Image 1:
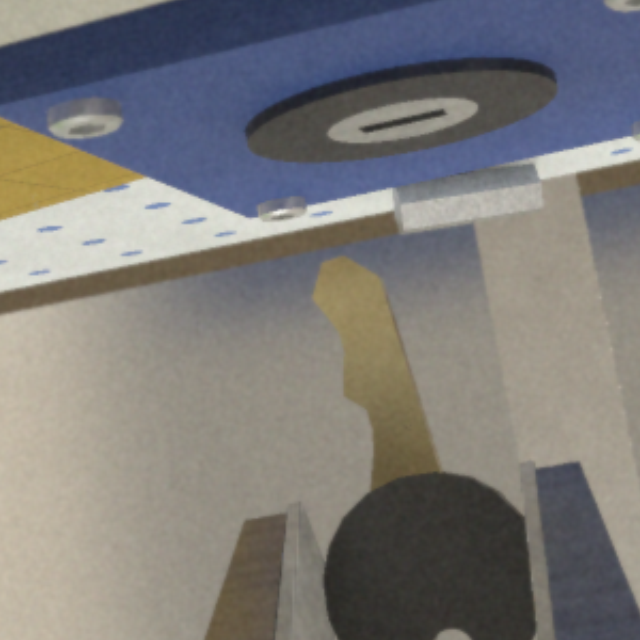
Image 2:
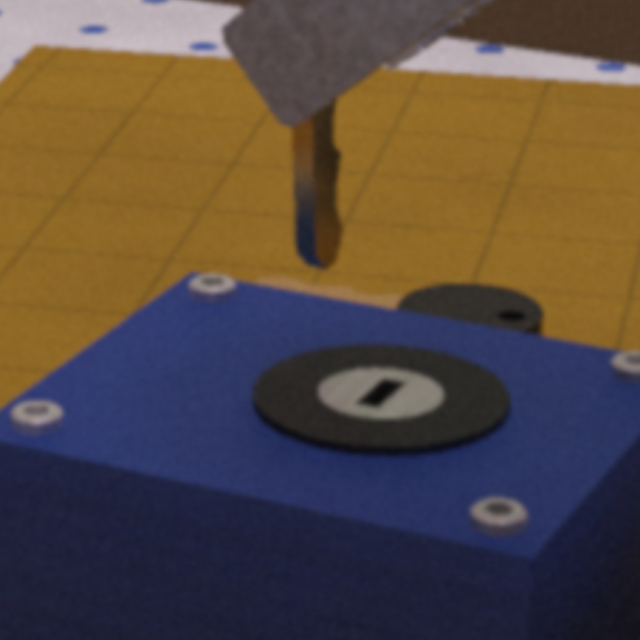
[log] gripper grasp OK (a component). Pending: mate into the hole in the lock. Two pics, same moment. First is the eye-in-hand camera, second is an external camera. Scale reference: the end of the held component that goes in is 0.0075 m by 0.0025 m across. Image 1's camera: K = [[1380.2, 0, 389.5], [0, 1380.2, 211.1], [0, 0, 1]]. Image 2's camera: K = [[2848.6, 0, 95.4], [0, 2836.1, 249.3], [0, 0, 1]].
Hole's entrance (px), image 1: (403, 120)
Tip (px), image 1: (335, 260)
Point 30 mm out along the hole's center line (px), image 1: (466, 462)
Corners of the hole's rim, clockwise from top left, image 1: (357, 127), (442, 108), (448, 114), (364, 133)
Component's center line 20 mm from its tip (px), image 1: (397, 461)
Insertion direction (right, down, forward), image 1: [-0.18, -0.97, 0.17]
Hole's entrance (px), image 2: (380, 393)
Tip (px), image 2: (321, 263)
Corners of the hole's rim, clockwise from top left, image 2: (354, 403), (383, 378), (406, 382), (378, 408)
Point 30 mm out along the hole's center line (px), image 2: (388, 130)
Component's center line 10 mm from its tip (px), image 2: (319, 183)
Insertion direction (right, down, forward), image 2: [0.01, 0.93, 0.35]
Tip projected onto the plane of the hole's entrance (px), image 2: (320, 338)
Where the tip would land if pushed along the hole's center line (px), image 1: (319, 169)
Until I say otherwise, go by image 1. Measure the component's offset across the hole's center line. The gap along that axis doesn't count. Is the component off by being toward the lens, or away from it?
Away from the lens, 14.0 mm.
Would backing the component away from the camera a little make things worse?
Yes
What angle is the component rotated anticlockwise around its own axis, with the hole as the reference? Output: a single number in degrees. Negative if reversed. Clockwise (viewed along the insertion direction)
-3
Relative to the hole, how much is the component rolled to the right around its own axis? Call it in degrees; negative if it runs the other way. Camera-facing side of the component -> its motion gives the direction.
3
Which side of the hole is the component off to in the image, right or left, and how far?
Left, 8.4 mm
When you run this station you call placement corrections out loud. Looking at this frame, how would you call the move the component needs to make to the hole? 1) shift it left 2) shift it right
2
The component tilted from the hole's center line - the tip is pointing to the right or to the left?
Left
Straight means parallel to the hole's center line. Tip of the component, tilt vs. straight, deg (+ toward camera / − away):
-2°
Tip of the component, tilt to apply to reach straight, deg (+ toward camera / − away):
2°
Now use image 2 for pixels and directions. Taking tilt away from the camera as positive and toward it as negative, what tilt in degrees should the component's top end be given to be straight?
+7°
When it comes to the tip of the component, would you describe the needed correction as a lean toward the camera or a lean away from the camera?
Toward
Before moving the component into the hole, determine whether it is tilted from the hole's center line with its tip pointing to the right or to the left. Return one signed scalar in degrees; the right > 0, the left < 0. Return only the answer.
2
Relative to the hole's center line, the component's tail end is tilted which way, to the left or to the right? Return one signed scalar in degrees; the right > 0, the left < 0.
-2
